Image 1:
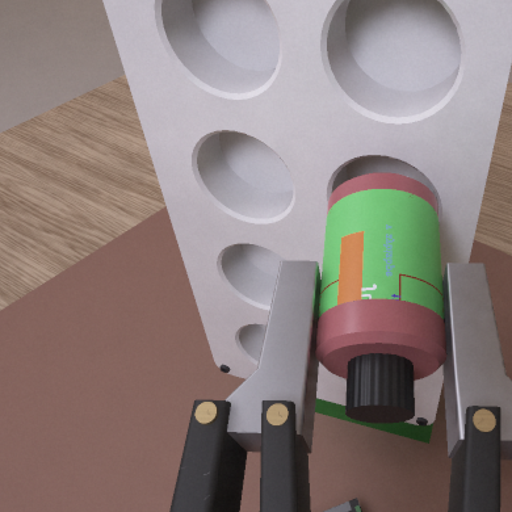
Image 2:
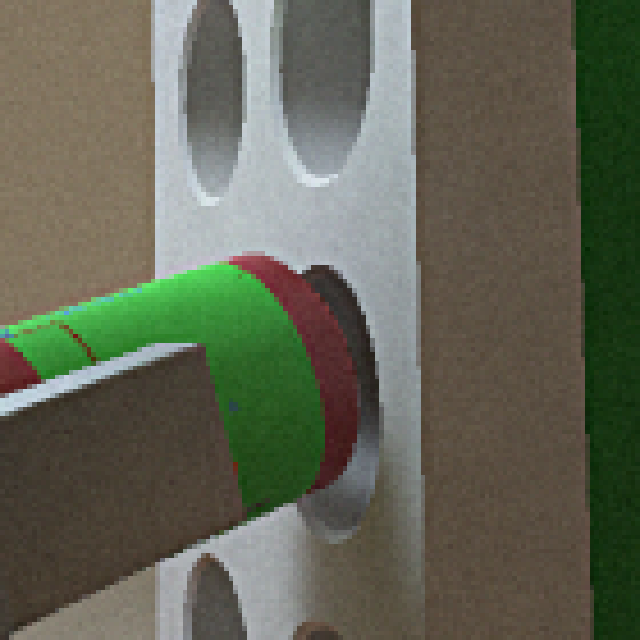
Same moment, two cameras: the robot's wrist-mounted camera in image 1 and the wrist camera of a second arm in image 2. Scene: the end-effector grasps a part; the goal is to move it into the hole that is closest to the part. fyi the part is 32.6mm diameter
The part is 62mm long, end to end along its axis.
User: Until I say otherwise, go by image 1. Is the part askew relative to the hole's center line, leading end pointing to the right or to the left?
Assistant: Left
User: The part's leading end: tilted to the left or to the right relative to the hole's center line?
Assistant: Left
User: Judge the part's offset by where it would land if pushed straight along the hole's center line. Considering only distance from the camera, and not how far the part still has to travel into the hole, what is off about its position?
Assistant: It is too close to the camera
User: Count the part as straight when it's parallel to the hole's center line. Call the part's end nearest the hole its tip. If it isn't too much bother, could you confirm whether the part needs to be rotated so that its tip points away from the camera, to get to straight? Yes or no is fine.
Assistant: Yes
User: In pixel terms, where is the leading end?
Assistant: (382, 203)
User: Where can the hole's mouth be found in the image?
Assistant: (382, 206)
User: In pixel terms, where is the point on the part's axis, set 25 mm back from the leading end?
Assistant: (381, 276)
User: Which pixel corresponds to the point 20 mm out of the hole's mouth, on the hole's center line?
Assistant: (365, 248)
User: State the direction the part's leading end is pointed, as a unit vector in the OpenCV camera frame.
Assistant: [0.04, -0.83, 0.55]
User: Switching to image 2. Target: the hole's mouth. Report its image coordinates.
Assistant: (322, 402)
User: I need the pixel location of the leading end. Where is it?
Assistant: (289, 366)
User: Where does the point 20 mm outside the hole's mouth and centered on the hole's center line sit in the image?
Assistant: (180, 409)
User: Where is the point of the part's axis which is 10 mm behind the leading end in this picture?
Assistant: (229, 389)
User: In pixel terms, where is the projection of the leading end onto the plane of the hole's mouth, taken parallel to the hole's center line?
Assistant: (324, 365)
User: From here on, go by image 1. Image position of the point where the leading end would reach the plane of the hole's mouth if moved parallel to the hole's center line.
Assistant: (386, 194)
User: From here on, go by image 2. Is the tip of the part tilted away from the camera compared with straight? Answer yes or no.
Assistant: yes
